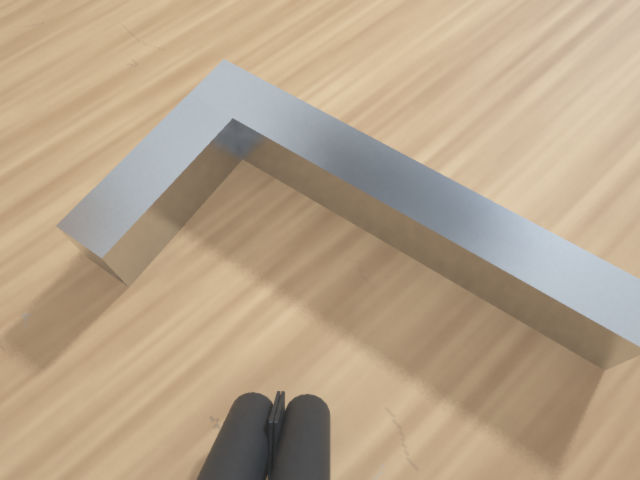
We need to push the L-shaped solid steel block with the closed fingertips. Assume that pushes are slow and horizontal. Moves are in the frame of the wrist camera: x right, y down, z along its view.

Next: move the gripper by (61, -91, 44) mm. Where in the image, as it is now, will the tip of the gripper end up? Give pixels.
(489, 79)

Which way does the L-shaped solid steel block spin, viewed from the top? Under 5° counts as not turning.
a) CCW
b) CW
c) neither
a

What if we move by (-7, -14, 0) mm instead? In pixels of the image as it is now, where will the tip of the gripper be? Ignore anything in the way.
(247, 360)
